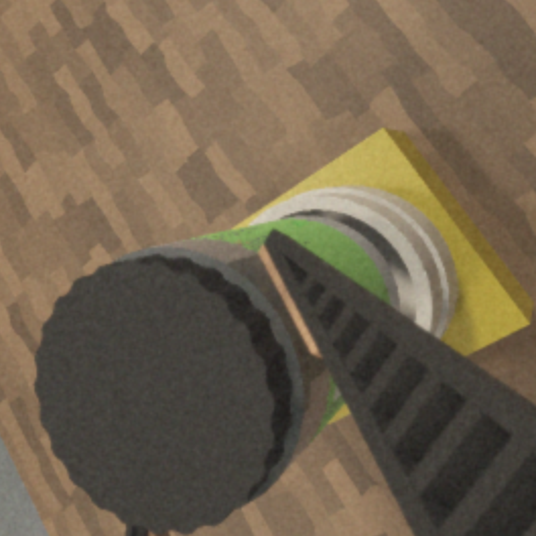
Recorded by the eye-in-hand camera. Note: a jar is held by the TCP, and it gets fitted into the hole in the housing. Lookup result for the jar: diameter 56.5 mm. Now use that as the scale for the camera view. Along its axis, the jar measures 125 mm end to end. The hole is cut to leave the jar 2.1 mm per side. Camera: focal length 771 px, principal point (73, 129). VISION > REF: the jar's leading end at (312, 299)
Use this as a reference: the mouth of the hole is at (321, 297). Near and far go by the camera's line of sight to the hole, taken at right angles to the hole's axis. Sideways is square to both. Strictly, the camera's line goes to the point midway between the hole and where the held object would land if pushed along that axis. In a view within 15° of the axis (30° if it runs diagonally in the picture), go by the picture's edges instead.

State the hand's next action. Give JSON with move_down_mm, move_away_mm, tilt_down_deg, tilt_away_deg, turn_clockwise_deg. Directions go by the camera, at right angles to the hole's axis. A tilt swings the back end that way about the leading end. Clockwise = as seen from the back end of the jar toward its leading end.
{"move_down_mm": 1.0, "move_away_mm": -0.9, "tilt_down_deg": 0, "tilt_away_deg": 0, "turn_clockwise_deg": 0}
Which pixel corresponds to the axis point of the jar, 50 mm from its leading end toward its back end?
(264, 326)
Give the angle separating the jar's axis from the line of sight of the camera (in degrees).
17.9°
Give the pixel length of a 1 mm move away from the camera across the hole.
2.8
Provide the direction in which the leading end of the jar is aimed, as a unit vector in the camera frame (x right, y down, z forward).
[0.53, 0.03, 0.85]
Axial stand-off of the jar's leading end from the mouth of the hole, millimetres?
7 mm
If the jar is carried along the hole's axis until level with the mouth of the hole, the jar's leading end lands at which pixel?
(317, 296)
